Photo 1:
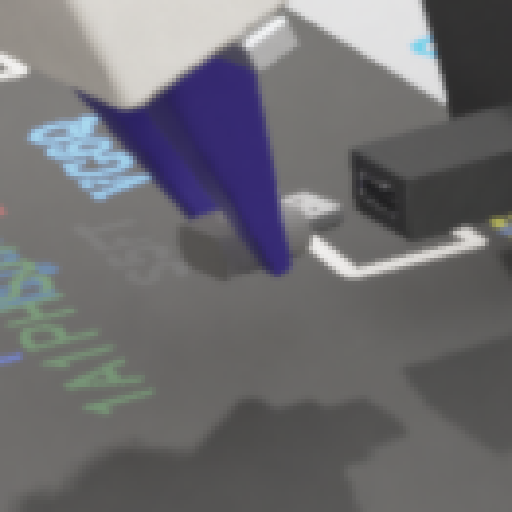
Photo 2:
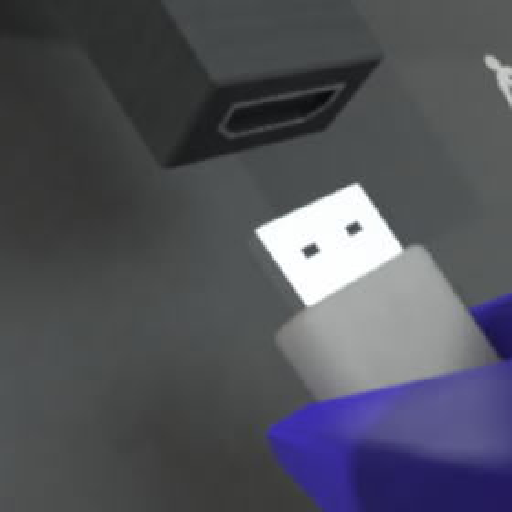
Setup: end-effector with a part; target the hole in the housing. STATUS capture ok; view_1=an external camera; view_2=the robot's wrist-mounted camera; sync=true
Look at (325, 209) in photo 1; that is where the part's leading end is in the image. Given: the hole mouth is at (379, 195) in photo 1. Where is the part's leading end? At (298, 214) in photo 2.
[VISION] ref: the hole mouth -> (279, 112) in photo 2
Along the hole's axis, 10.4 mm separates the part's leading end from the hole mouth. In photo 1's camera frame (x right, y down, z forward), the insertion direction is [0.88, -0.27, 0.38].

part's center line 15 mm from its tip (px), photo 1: (262, 231)
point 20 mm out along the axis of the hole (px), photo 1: (293, 219)
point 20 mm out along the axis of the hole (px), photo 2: (384, 273)
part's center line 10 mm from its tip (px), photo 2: (354, 295)
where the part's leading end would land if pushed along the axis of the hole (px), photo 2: (243, 128)
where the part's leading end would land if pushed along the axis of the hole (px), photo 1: (369, 197)
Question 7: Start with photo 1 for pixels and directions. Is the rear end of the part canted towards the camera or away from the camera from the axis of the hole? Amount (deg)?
2° towards
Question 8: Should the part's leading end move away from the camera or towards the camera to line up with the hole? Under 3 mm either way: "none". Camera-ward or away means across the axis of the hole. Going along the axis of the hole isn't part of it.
towards
